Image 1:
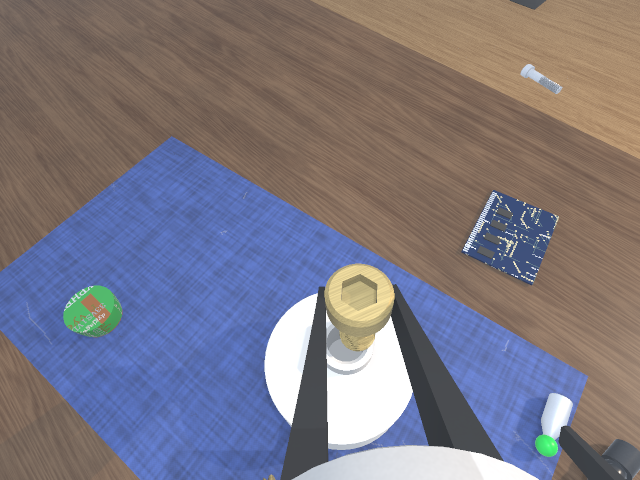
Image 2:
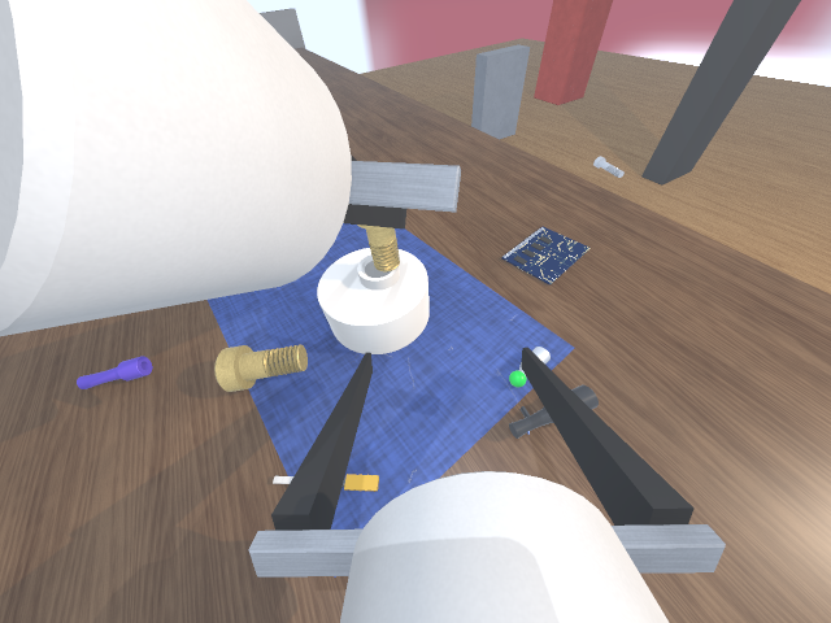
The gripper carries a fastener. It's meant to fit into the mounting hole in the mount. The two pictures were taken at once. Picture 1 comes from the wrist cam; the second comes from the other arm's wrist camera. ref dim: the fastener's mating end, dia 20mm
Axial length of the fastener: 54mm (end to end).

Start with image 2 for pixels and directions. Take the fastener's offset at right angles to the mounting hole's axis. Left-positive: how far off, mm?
-7.4 mm
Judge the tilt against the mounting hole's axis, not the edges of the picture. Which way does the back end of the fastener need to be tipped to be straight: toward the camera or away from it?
The back end needs to be tipped toward the camera.
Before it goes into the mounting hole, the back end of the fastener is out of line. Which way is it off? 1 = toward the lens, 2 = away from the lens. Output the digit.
2
